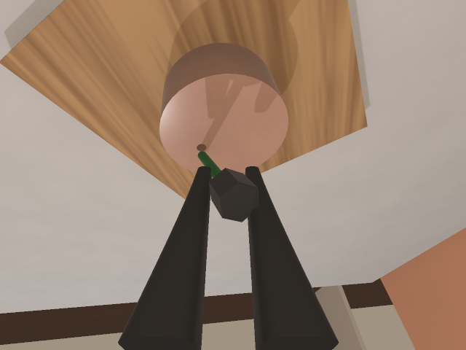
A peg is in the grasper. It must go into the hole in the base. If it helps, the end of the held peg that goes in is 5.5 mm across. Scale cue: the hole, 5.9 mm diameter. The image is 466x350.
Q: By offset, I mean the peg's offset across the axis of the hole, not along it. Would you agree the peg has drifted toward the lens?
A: No
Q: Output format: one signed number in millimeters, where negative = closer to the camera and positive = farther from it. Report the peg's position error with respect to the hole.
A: 3.6
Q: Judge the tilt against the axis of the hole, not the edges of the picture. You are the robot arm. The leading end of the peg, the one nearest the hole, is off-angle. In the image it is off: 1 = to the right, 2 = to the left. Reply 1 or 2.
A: 2
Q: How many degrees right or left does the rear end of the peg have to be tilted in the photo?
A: 13° left.
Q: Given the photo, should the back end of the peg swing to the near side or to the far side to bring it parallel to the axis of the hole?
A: Far side
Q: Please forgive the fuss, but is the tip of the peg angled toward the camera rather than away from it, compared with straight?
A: No
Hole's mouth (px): (201,147)
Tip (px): (202,155)
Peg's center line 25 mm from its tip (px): (213,169)
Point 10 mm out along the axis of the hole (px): (202,159)
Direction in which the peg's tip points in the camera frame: [-0.33, -0.36, 0.87]
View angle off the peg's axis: 22°
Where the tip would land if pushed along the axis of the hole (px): (202,152)
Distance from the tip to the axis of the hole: 3.6 mm
